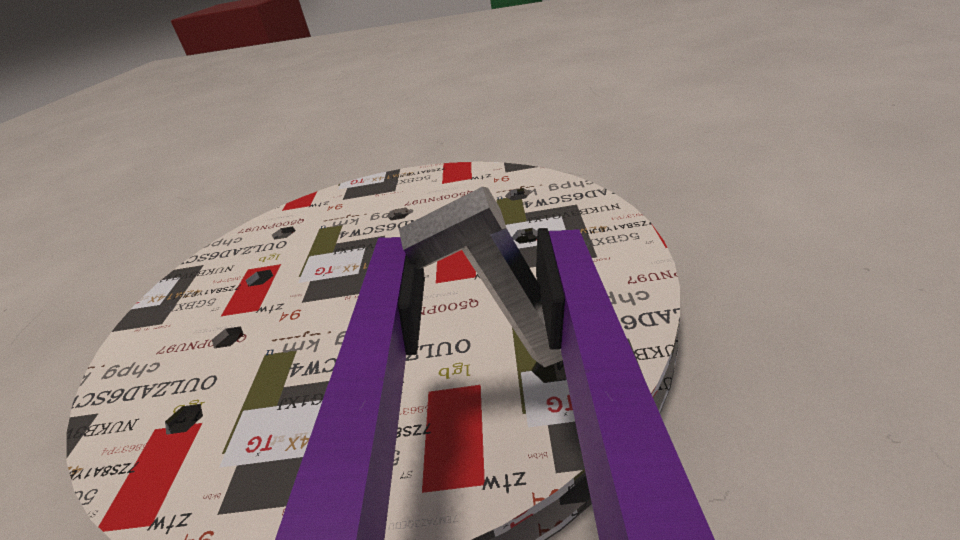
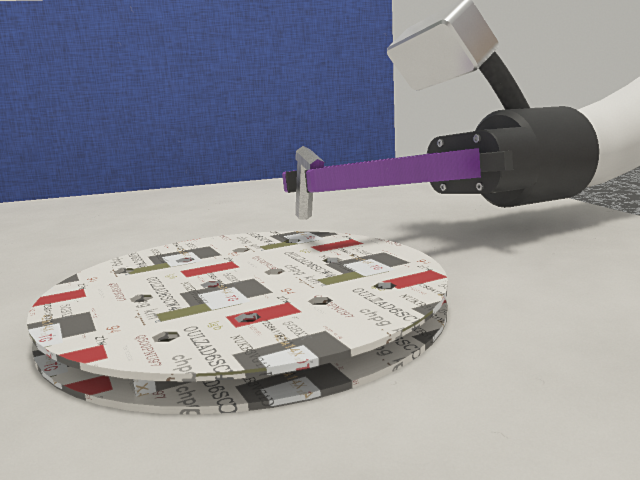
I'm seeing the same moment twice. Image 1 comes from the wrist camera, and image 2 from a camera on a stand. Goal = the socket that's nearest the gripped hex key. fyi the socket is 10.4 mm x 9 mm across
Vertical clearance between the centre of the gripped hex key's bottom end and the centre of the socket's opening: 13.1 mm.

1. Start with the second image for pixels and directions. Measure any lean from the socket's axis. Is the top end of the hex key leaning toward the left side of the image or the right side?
Right side
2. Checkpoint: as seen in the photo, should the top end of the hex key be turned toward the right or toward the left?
left
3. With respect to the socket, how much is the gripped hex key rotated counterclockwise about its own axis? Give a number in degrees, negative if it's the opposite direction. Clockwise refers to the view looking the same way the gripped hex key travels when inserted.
0
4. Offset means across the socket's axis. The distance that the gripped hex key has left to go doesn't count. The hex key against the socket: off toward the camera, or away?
away
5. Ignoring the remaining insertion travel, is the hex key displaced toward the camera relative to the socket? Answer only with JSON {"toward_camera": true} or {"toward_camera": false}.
{"toward_camera": false}
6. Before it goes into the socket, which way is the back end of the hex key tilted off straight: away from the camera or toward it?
The back end is tilted 18° toward the camera.
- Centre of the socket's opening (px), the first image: (552, 367)
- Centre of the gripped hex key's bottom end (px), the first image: (553, 351)
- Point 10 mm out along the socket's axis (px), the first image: (548, 337)
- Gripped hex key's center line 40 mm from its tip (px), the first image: (461, 203)
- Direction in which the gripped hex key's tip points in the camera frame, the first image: [0.48, 0.74, 0.48]
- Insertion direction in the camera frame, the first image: [0.17, 0.80, 0.57]
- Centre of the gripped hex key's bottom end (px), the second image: (303, 216)
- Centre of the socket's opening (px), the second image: (292, 241)
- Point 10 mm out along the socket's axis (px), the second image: (291, 223)
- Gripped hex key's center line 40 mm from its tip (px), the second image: (306, 151)
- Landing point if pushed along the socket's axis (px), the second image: (304, 238)
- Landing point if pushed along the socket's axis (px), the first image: (558, 392)
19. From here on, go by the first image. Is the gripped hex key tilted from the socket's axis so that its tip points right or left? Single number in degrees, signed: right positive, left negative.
19
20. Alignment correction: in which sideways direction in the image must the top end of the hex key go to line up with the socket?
Right
